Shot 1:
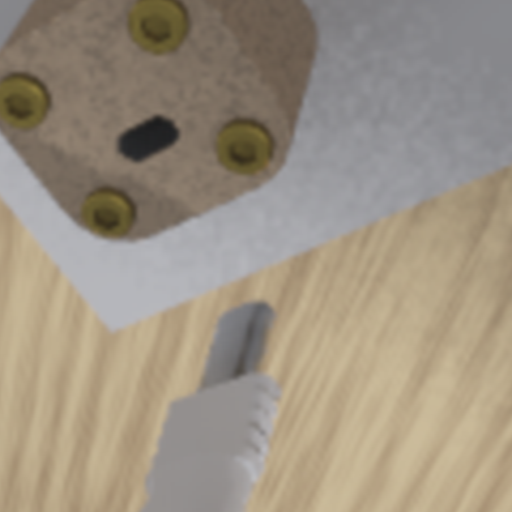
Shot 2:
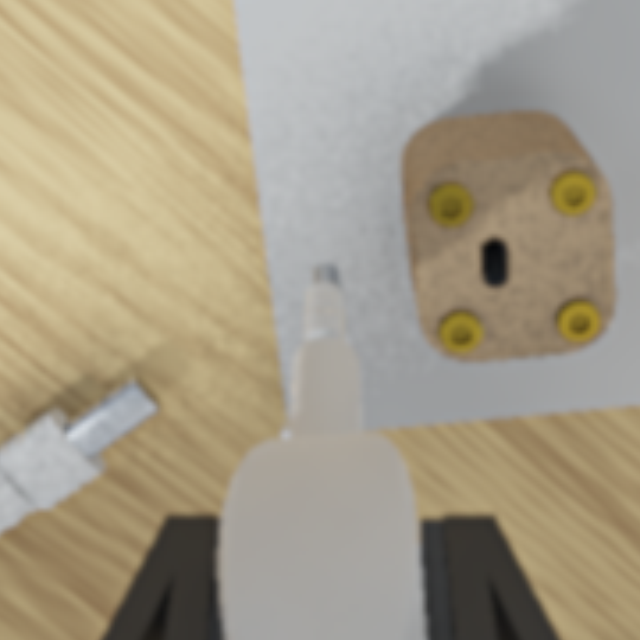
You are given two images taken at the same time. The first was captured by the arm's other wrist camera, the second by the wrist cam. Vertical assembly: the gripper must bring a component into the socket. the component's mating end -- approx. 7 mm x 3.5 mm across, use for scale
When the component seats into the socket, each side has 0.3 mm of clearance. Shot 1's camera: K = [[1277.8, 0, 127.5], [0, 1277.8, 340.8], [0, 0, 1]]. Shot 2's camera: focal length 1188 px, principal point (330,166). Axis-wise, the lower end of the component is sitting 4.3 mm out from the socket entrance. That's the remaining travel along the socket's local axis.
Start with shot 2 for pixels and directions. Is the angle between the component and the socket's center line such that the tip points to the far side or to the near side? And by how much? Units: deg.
0°
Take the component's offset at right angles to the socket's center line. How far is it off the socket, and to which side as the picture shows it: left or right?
22 mm to the left
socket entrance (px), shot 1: (147,139)
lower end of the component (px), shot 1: (246,316)
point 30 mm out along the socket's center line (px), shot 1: (71,311)
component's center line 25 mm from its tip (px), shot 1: (203,474)
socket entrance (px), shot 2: (495,263)
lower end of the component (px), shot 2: (327,286)
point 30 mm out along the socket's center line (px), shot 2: (532,365)
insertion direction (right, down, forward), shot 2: [0.00, -0.30, 0.95]
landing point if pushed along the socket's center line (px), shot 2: (327,273)
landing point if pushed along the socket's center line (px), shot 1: (253,293)
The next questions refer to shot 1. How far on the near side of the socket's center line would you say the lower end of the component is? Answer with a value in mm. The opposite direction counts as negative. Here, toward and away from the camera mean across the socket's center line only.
-15
